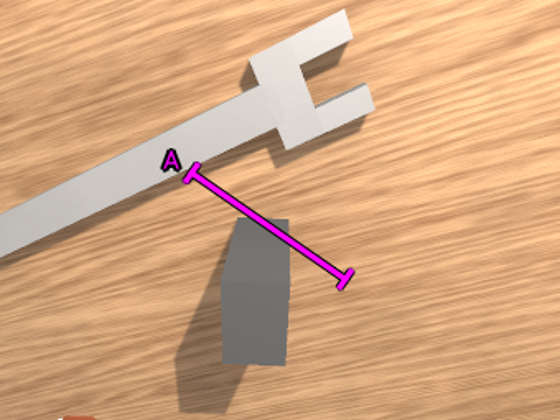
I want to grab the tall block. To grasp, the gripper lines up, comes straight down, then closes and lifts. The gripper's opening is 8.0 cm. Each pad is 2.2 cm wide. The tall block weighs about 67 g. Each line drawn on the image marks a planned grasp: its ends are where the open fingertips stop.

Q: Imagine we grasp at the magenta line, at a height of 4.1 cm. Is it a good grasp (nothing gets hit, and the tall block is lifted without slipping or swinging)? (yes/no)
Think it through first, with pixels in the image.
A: Open fingertips: (191, 172) and (345, 279)
Way in: clear.
The fingers overlap it by 3.1 cm from their tips.
They meet a corner or a slope.
That's too steep for friction to hold.
Answer: no
